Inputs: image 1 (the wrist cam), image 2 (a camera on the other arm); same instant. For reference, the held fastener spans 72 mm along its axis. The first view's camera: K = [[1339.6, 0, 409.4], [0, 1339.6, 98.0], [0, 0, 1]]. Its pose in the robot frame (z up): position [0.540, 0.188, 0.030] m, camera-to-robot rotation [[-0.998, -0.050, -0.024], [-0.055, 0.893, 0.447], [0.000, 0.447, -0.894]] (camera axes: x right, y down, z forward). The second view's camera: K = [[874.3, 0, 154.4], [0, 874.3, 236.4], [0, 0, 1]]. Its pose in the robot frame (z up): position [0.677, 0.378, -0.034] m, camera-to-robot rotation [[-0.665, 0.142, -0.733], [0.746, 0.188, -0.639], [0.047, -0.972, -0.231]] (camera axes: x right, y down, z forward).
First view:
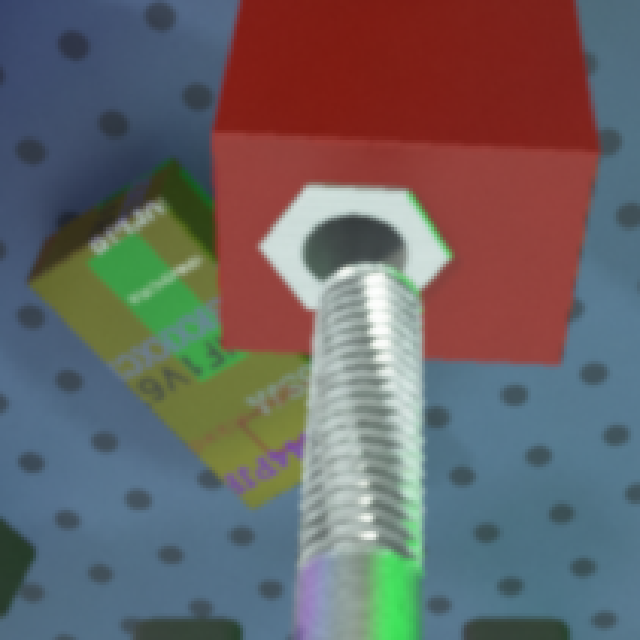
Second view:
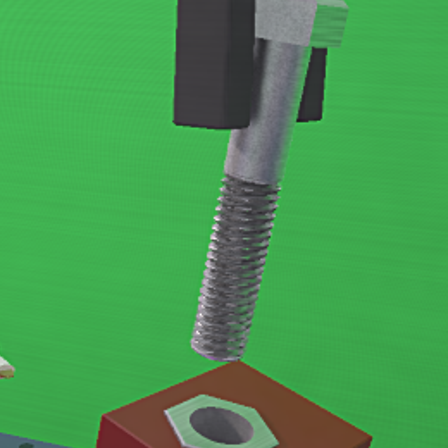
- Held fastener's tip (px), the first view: (369, 299)
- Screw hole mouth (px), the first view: (355, 254)
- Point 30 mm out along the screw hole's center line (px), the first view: (343, 448)
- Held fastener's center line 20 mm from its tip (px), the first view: (364, 435)
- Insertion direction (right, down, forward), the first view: [0.01, -0.60, 0.80]
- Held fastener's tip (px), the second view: (217, 349)
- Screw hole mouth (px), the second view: (221, 425)
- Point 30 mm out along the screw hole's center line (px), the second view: (254, 294)
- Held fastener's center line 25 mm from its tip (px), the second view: (240, 235)
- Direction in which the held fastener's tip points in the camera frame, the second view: [-0.16, 0.94, 0.31]
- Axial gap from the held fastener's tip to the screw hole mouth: 14.0 mm
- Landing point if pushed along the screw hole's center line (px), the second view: (203, 407)
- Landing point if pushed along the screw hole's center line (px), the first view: (373, 216)

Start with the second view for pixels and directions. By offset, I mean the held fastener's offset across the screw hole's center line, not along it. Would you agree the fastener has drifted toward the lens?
No

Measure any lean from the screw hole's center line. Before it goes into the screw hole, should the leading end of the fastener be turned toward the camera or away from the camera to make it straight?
away

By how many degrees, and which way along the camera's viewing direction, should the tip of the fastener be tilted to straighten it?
2° away from the camera

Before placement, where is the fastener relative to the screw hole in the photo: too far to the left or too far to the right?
It's too far to the left.

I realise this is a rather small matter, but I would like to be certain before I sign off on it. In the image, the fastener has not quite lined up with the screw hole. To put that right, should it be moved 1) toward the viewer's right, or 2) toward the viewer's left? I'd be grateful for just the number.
1

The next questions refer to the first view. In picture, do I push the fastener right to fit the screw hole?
No

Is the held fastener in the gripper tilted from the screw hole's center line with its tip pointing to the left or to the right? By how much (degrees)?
0°
